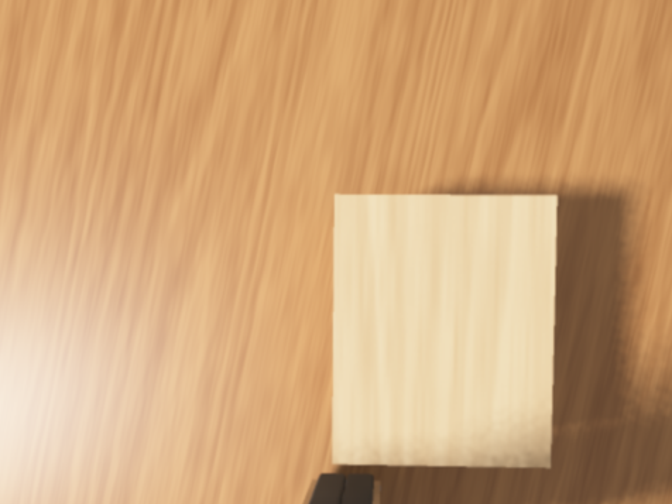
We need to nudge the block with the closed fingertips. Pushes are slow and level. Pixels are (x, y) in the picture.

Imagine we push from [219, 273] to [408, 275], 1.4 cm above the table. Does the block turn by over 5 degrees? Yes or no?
Yes
